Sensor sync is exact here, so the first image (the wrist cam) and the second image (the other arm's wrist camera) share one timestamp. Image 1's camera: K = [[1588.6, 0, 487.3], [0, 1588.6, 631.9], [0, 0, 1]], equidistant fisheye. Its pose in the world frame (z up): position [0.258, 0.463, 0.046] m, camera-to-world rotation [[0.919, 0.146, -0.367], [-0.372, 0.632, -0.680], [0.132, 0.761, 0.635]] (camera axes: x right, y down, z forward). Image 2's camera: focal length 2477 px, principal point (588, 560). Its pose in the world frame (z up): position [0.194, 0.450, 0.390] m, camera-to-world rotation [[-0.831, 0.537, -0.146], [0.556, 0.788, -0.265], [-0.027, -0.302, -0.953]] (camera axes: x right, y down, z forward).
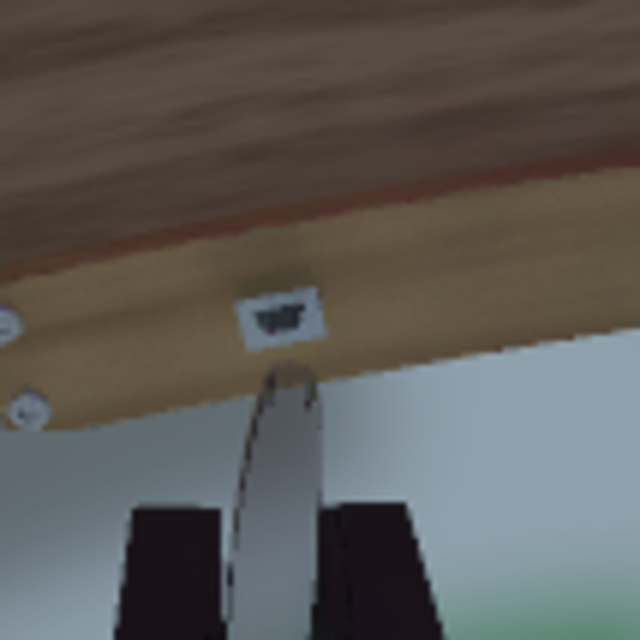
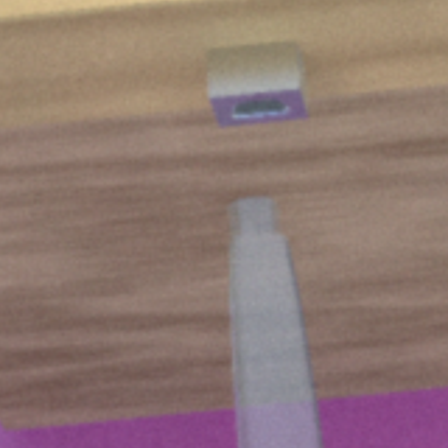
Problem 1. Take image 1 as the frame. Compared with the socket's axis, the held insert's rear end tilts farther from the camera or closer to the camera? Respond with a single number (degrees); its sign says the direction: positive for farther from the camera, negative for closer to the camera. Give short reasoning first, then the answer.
If it were straight, the held insert would be seen about 29° from end-on
It's seen about 27° from end-on
Its rear end leans 29 - 27 = 2° closer to the camera, so its tip points farther from the camera
=> -2
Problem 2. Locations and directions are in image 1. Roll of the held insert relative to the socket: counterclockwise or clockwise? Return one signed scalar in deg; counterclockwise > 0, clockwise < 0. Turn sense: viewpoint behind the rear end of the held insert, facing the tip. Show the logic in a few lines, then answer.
Across its tip, its midline runs from (268, 371) to (315, 372)
Matched to the socket, that would run from (269, 376) to (314, 368)
So it's rolled about 13° clockwise
=> -13
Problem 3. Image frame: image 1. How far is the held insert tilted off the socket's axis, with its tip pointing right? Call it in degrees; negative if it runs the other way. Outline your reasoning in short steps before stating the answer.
Tip at (291, 372)
50 mm back along its center line: (270, 613)
If it were straight, that would be at (296, 633)
The difference has a component of 25.6 px left
At about 10.62 px/mm, that's 25.6 / 10.62 = 2.4 mm
Its rear end leans asin(2.4 / 50) = 3° that way, so its tip points right
=> 3
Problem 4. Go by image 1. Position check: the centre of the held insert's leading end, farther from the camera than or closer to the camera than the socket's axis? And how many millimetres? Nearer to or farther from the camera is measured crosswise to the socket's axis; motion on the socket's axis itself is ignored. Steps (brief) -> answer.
Image 1: tip at (291, 372), socket at (281, 319)
Image 2: tip at (254, 202), socket at (259, 108)
Let g be the gap along the axis, d the offset away from image 1's camera, and s the offset to the right in image 1
s ≈ 1.3 mm
In image 1 it looks 6.4 mm out along the axis: 0.46 g + 0.89 d - 0.01 s = 6.4
In image 2 it looks 10.3 mm out along the axis: 0.88 g - 0.48 d - 0.03 s = 10.3
Solving: g = 12.2 mm, d = 0.9 mm
=> Farther, 0.9 mm
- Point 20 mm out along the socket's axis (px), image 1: (281, 398)
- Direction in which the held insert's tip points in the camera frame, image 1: [-0.06, -0.59, 0.81]
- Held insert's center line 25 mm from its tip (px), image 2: (276, 412)
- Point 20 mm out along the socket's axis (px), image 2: (269, 268)
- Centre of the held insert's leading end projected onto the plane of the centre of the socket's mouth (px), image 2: (248, 104)
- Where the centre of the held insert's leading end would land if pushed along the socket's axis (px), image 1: (291, 325)
